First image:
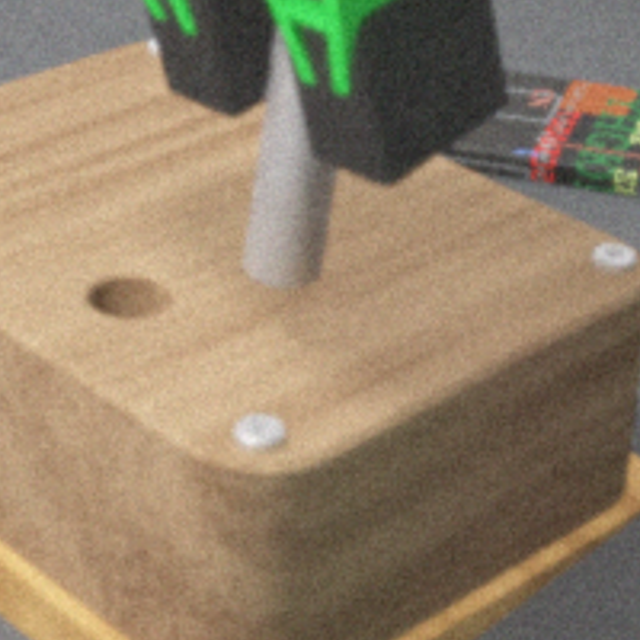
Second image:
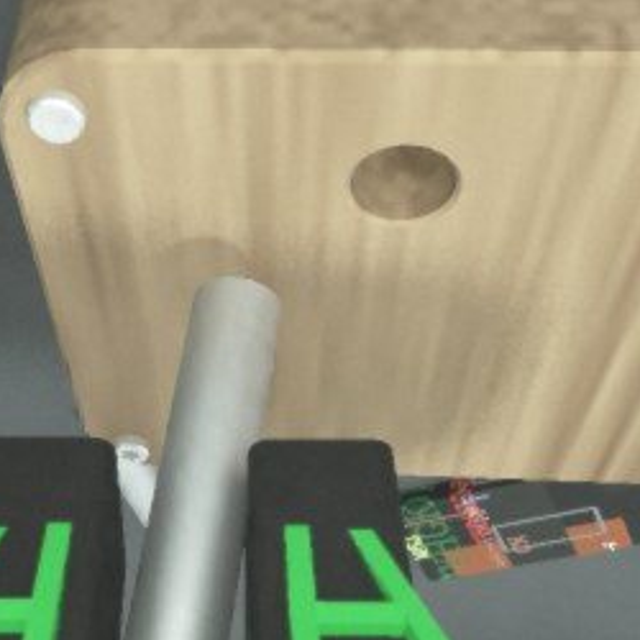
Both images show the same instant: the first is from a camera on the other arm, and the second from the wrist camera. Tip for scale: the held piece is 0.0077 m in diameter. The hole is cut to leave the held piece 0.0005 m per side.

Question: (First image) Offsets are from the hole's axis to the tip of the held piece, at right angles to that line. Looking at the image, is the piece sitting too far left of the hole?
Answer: No
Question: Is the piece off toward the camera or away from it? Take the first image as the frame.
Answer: toward
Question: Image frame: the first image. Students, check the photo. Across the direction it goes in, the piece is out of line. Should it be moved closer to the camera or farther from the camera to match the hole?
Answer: Farther
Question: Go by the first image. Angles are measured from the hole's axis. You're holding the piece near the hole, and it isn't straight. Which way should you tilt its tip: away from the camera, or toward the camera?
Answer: toward
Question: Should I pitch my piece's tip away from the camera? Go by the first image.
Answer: No.
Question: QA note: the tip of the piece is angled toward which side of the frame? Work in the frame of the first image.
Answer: Left
